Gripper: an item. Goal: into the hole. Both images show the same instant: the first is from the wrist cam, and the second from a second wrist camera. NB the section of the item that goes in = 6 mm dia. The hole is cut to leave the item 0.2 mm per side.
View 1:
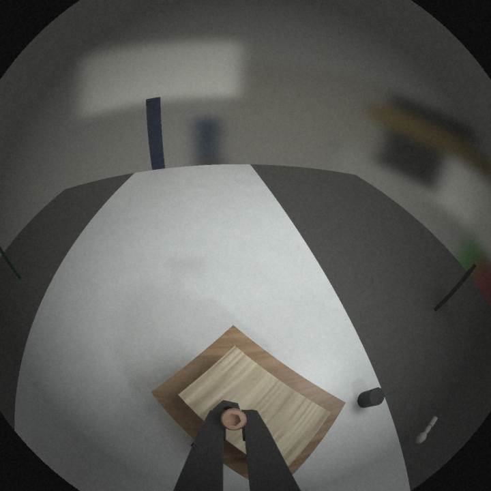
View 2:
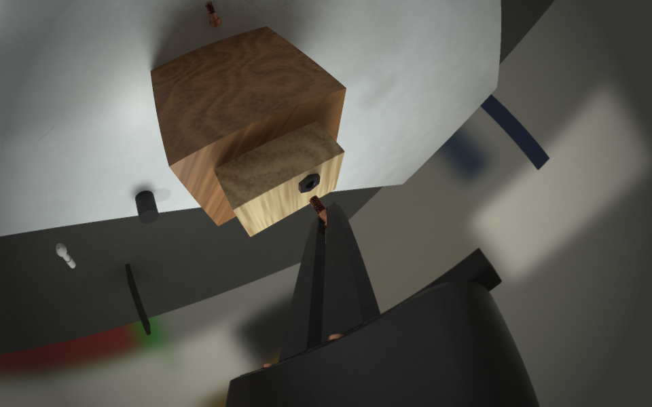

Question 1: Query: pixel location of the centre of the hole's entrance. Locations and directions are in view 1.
[227, 412]
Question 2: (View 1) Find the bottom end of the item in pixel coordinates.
[233, 416]
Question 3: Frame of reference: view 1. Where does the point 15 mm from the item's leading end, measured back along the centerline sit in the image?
[233, 418]
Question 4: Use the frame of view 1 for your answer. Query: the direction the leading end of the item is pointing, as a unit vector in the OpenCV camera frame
[-0.05, 0.76, 0.65]
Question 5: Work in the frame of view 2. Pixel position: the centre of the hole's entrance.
[310, 185]
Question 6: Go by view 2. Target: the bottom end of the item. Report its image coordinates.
[313, 198]
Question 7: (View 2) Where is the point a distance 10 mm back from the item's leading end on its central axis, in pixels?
[322, 211]
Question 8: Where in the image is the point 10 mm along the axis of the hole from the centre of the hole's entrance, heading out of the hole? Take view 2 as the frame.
[319, 197]
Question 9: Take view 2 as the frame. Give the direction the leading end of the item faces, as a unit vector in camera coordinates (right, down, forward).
[-0.56, -0.76, 0.33]
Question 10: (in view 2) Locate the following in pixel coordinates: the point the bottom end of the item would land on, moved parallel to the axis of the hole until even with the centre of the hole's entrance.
[305, 188]
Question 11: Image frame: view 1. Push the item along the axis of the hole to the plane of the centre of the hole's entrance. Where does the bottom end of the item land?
[233, 415]
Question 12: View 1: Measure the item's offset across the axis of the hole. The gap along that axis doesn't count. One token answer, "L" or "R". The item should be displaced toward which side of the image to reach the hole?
L
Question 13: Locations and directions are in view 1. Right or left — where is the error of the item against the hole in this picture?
Right
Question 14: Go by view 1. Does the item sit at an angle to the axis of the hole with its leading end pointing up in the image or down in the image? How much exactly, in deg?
1° up
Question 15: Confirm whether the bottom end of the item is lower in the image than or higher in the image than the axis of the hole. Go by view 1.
Lower
